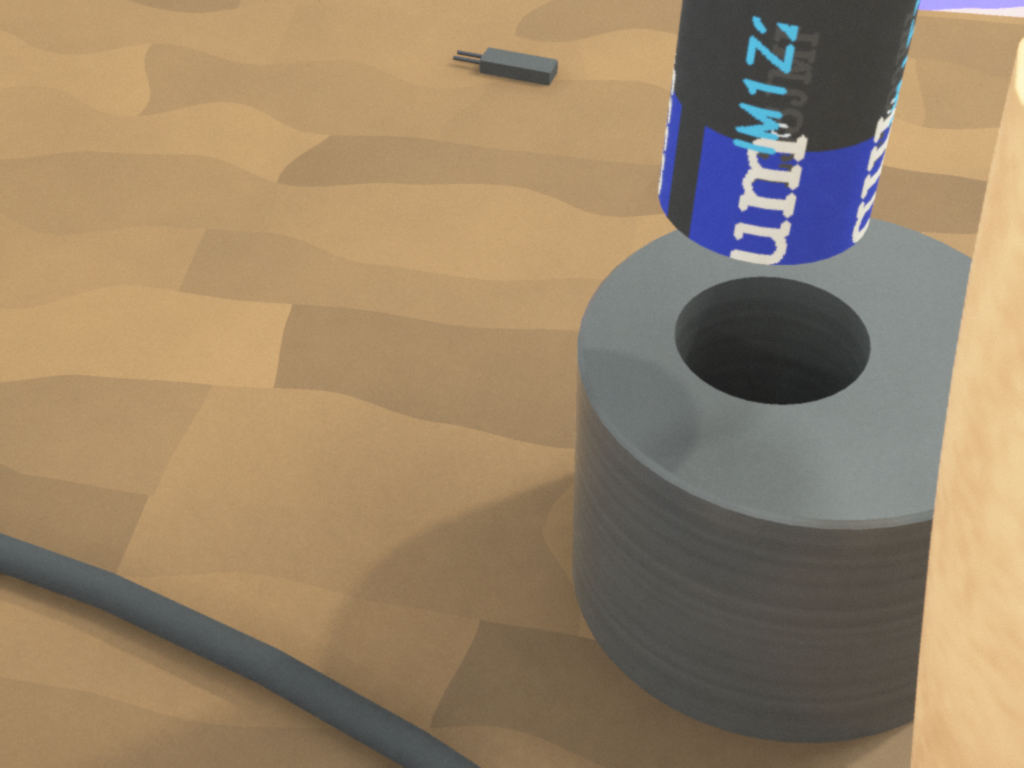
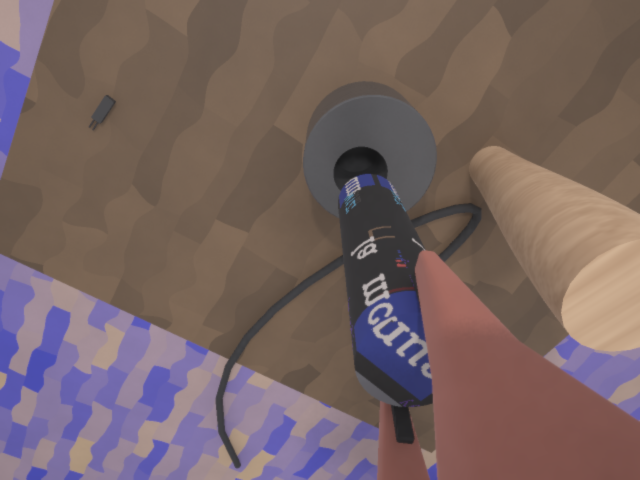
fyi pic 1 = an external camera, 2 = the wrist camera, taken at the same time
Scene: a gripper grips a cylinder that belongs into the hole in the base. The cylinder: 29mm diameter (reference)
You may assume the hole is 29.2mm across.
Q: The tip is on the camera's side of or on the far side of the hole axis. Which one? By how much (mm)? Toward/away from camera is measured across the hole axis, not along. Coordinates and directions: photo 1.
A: camera's side, 4.4 mm

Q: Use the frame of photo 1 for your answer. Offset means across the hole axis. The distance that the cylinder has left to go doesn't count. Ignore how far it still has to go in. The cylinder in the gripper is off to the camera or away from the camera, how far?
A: To the camera, 4.4 mm.

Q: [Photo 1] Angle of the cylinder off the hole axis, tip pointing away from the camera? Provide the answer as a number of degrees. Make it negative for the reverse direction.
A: -1

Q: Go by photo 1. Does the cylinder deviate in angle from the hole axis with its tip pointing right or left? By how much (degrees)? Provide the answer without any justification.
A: left, 3 deg

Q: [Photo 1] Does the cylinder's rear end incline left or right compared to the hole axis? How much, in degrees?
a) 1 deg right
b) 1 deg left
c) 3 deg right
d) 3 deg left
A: c

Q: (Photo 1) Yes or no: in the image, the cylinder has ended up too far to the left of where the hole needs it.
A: Yes

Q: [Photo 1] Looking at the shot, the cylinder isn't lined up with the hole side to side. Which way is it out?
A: Left
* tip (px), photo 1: (763, 200)
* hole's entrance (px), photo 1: (772, 338)
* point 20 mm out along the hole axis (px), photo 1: (785, 231)
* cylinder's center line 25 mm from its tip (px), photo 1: (792, 39)
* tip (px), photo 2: (367, 203)
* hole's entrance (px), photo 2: (360, 173)
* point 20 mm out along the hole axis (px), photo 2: (363, 186)
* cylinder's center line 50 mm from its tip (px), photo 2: (380, 247)
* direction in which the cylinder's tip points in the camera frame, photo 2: [0.01, -0.41, 0.91]
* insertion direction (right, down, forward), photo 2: [0.02, -0.46, 0.89]
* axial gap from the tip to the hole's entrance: 28.2 mm
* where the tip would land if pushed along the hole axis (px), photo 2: (363, 182)
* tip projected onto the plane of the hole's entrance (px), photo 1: (745, 354)

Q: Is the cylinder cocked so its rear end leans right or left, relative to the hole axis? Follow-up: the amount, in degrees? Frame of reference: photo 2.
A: right, 1 deg

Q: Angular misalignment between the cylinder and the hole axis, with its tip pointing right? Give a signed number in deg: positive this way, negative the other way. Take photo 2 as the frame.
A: -1

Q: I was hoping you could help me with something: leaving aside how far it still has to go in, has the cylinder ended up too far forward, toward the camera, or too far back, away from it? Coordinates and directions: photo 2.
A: back

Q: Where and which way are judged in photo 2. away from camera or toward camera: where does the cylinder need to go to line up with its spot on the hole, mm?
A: toward camera, 5.6 mm
